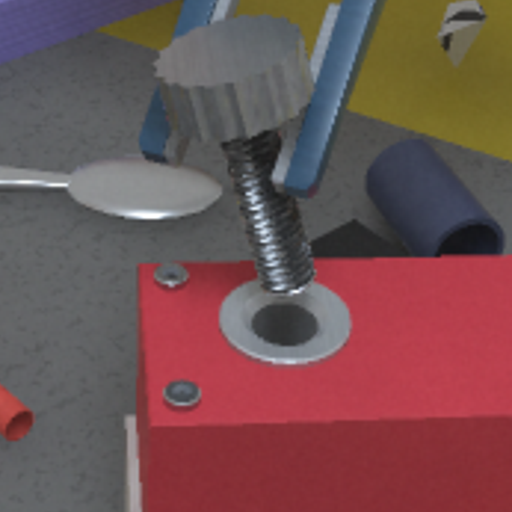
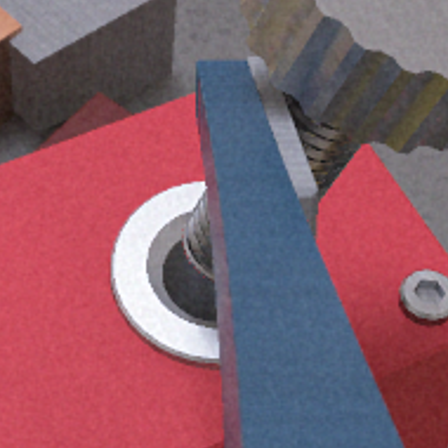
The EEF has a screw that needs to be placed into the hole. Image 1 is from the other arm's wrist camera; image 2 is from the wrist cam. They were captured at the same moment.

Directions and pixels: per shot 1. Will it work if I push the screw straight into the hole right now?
Not yet. Swing the screw's top 16° to the right and 4° toward the viewer, pivoting on its lower end. Shift the screw 1.8 mm toward the viewer. Then guide it straight in.
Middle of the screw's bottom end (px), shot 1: (288, 281)
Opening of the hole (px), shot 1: (285, 316)
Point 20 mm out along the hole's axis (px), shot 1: (293, 223)
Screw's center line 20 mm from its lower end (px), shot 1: (262, 181)
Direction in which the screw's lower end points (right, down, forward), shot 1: [0.23, 0.84, 0.49]
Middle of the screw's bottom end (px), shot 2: (225, 247)
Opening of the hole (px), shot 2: (216, 266)
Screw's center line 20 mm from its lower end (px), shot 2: (301, 137)
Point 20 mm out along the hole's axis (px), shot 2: (229, 157)
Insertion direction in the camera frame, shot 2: [0.00, 0.63, 0.78]
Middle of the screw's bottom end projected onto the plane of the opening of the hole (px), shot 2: (221, 280)
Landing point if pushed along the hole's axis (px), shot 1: (286, 310)
